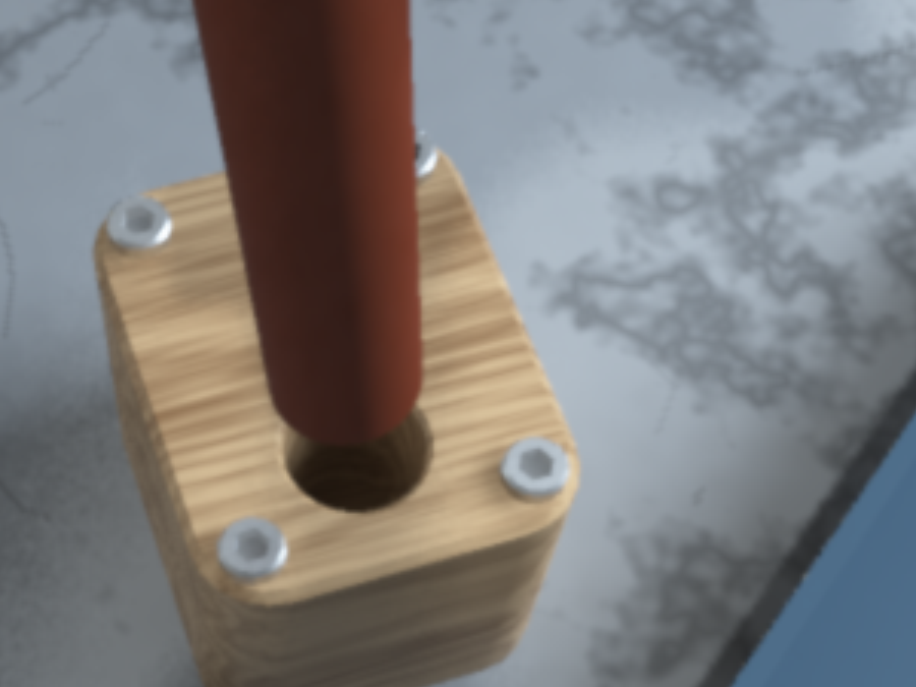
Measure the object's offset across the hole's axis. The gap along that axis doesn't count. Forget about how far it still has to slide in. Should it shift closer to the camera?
No

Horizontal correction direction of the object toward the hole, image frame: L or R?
R

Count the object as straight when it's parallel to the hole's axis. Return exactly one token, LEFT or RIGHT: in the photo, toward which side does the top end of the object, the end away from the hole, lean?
LEFT
